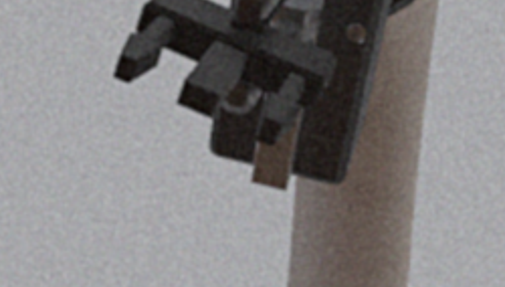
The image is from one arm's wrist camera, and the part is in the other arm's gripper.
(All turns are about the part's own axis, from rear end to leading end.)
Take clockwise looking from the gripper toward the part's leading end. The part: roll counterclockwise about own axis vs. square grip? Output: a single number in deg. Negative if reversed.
11
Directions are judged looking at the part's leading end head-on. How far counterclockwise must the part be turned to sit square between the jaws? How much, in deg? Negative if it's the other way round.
11
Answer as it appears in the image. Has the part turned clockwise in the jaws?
yes
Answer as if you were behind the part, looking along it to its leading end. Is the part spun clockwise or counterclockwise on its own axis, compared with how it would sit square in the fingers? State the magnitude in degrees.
11 deg counterclockwise
